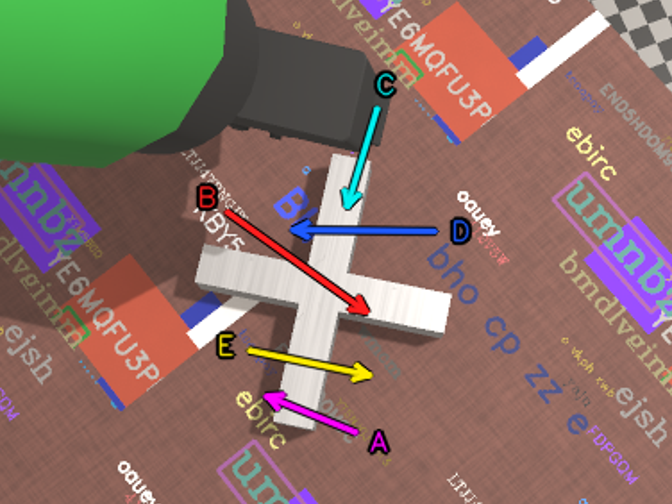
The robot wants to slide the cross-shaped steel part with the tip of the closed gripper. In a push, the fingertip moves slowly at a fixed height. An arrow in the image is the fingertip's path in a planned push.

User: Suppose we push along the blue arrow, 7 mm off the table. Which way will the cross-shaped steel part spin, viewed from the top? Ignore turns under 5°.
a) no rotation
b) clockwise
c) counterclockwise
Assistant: c
